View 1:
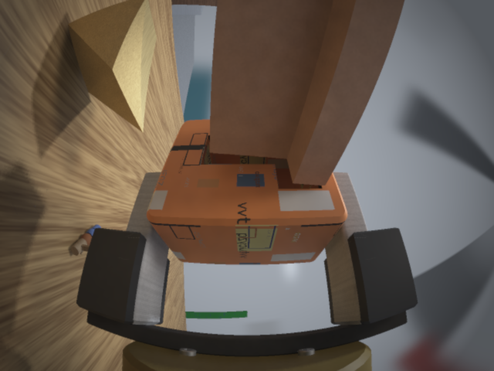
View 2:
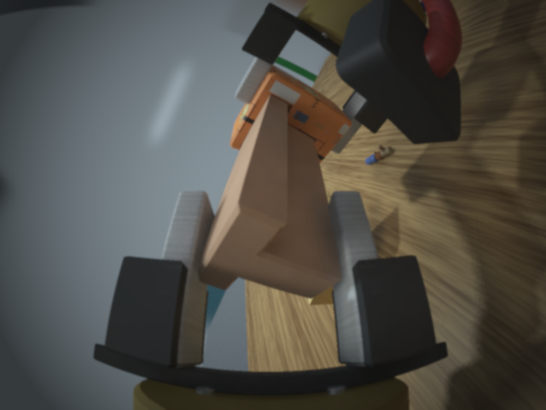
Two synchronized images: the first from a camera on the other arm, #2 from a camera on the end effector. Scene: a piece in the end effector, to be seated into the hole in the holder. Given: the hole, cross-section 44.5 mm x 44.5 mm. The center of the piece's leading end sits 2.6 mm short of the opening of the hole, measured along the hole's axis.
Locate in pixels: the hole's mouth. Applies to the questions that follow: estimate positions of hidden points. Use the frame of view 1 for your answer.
(257, 148)
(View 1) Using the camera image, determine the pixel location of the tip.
(263, 146)
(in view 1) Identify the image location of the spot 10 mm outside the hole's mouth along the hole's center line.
(258, 127)
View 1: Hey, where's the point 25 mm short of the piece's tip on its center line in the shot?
(276, 87)
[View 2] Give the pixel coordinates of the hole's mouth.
(282, 135)
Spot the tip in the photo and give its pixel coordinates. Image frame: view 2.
(282, 133)
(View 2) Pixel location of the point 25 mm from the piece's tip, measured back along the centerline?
(281, 149)
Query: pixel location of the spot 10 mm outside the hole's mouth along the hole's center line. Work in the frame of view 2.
(284, 142)
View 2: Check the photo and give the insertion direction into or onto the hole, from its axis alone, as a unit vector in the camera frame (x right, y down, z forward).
[-0.05, -0.70, 0.71]
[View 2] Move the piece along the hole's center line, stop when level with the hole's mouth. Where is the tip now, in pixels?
(281, 131)
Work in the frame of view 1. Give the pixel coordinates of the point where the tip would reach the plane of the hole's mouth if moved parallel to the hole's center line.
(262, 151)
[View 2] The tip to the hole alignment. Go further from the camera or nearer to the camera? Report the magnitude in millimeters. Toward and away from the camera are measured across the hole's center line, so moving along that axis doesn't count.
further, 2.9 mm
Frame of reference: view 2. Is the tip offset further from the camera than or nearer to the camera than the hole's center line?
nearer
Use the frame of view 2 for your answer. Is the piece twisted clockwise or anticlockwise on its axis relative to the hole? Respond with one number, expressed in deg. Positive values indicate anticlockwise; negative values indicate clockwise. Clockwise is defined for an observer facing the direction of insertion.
1
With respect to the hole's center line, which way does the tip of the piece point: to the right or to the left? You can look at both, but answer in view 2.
right
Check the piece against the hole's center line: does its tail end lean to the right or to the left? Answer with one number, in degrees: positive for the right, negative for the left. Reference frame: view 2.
-5
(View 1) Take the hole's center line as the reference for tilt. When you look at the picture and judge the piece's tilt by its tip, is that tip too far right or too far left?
The tip is too far left.
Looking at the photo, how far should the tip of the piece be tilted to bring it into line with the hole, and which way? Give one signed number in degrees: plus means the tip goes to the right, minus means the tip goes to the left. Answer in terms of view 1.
7°
